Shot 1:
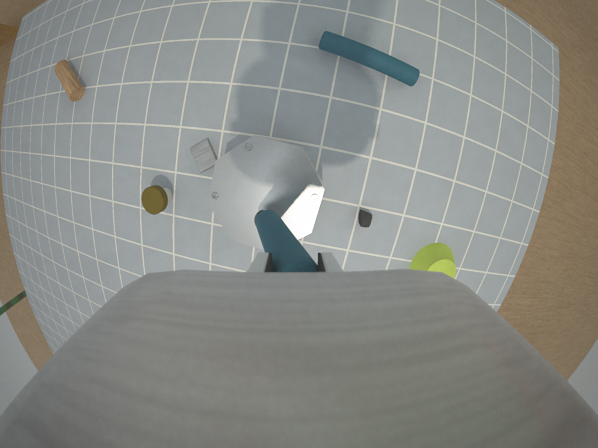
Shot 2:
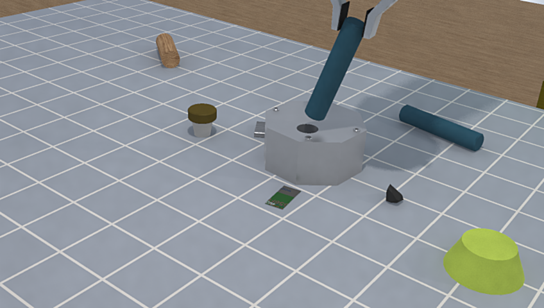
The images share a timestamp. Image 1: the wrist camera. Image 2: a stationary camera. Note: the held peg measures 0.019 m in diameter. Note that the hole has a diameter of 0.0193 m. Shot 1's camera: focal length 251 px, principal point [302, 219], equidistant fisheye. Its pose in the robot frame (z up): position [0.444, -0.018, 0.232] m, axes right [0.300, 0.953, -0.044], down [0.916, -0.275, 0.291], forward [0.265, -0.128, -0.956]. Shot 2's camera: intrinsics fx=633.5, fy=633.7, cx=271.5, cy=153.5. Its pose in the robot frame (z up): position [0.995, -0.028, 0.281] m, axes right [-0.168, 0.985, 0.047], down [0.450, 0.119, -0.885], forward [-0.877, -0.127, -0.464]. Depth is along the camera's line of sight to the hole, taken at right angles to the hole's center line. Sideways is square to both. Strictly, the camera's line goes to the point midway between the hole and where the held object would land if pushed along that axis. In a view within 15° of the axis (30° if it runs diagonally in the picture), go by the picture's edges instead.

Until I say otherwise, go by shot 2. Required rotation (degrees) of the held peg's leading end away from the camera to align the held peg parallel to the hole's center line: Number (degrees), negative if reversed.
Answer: -5

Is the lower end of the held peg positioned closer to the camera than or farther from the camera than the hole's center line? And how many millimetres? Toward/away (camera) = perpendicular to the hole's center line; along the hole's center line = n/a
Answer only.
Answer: 1.8 mm farther

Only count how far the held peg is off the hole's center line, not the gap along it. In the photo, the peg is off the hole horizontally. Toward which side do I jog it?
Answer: The left side

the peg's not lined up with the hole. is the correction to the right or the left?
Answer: to the left

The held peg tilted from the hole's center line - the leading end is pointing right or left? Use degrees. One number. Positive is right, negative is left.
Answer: -17
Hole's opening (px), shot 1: [265, 220]
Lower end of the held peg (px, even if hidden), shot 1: [267, 221]
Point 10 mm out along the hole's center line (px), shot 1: [263, 224]
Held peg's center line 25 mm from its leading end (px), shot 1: [272, 231]
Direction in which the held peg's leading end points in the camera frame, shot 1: [-0.27, -0.25, 0.93]
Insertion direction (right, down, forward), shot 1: [0.04, -0.29, 0.96]
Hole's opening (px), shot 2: [307, 128]
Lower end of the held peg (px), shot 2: [314, 115]
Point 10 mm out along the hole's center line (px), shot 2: [308, 118]
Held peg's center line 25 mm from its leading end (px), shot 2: [325, 91]
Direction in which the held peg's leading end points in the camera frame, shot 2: [-0.33, 0.78, 0.53]
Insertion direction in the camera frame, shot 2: [-0.05, 0.88, 0.46]
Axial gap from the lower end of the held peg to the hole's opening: 12.6 mm
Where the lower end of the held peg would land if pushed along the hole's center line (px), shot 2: [313, 128]
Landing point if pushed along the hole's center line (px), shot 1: [270, 216]
